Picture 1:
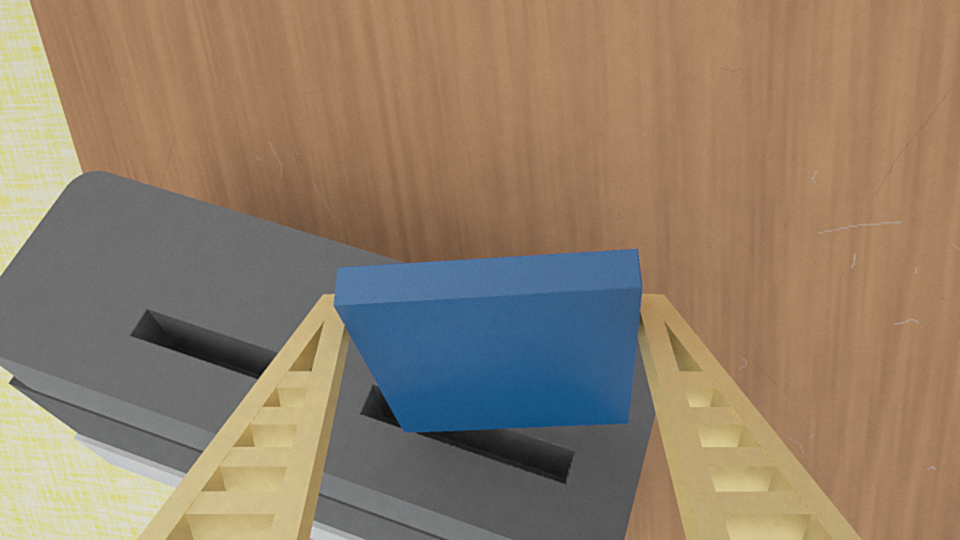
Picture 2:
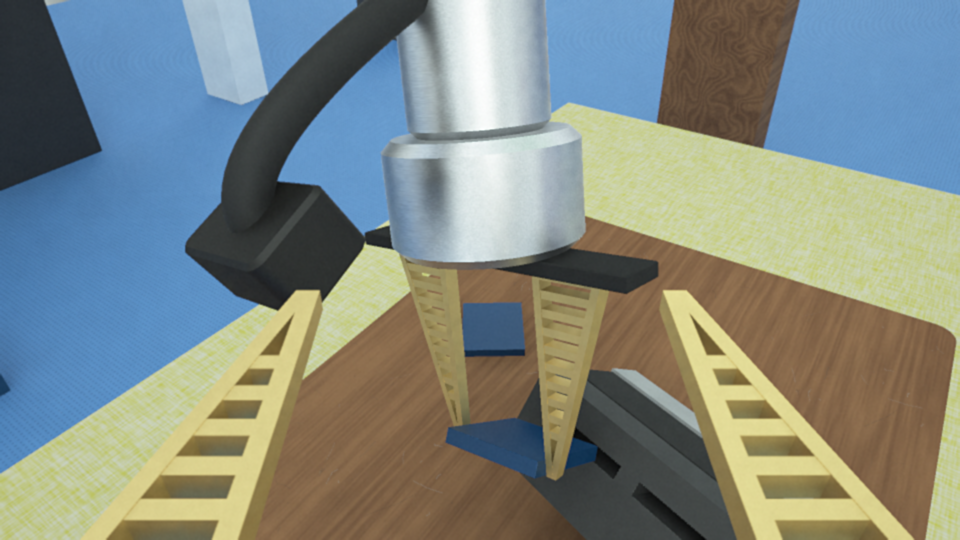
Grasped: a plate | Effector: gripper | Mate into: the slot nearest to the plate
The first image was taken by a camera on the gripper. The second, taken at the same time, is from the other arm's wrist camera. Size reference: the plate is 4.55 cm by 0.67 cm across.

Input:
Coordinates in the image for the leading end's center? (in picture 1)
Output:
(514, 413)
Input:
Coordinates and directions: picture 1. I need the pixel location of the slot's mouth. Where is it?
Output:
(466, 432)
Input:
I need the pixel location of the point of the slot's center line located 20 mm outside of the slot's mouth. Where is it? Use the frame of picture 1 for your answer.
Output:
(464, 399)
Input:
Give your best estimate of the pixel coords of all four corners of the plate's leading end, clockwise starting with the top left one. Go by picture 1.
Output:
(406, 402), (625, 392), (628, 424), (404, 433)
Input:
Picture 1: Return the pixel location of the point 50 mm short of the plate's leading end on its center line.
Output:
(487, 290)
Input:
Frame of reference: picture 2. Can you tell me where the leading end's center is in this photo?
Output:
(553, 438)
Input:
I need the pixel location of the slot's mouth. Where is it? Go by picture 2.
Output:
(580, 441)
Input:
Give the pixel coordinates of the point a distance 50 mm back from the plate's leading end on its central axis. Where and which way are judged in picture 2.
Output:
(494, 450)
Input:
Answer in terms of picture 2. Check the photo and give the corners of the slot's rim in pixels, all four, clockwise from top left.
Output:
(551, 406), (620, 466), (613, 479), (544, 418)
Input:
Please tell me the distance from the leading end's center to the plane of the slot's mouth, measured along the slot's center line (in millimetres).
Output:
8.1 mm
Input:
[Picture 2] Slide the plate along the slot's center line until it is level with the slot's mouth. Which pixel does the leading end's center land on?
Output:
(563, 437)
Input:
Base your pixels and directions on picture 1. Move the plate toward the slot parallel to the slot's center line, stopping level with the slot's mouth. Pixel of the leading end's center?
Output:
(513, 425)
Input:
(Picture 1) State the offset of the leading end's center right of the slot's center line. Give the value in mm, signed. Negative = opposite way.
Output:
9.9
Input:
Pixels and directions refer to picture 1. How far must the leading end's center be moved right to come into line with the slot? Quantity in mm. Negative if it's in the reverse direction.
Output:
-9.9
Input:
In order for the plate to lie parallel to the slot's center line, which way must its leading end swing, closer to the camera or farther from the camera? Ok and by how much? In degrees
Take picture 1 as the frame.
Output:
farther, 2 degrees
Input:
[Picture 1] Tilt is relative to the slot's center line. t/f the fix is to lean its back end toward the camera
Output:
true
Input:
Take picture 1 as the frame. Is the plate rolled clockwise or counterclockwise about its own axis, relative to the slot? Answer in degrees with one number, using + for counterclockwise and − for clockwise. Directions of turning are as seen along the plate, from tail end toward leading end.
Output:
19
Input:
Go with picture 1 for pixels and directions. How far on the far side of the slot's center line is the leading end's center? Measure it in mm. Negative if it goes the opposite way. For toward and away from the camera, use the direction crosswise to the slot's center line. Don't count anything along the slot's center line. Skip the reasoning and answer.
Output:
1.8
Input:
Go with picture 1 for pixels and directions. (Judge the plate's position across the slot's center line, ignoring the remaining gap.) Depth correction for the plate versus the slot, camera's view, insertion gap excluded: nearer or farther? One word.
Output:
nearer
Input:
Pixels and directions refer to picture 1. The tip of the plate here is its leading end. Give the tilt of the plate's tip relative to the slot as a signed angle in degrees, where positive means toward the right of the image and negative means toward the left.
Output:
+7°
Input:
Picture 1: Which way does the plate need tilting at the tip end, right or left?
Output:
Left
